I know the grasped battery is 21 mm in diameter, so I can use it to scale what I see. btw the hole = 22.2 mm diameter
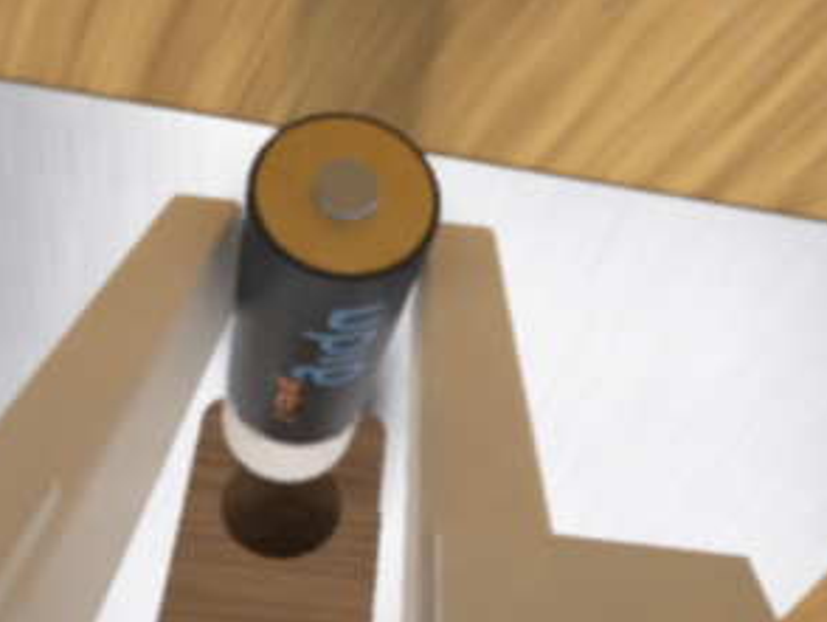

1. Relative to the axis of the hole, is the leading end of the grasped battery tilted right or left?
left
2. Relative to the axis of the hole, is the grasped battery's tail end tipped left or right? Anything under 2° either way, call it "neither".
right
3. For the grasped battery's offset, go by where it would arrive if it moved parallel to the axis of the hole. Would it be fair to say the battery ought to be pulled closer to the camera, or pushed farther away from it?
pushed
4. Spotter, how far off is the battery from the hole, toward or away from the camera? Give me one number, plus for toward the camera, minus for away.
+1.0 mm
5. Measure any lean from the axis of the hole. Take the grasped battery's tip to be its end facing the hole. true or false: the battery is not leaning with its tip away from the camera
false
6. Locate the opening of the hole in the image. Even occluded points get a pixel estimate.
(281, 504)
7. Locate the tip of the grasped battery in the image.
(287, 418)
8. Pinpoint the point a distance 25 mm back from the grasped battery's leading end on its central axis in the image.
(303, 358)
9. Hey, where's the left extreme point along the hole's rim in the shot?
(220, 504)
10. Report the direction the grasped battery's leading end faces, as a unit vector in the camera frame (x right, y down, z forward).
[-0.12, 0.41, 0.90]
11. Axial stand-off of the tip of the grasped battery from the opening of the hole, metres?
0.0287 m
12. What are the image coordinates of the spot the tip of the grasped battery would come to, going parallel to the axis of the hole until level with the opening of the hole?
(286, 509)
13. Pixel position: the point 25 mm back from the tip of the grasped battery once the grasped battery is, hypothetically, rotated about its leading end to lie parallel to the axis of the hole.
(289, 319)
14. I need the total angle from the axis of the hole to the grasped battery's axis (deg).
16
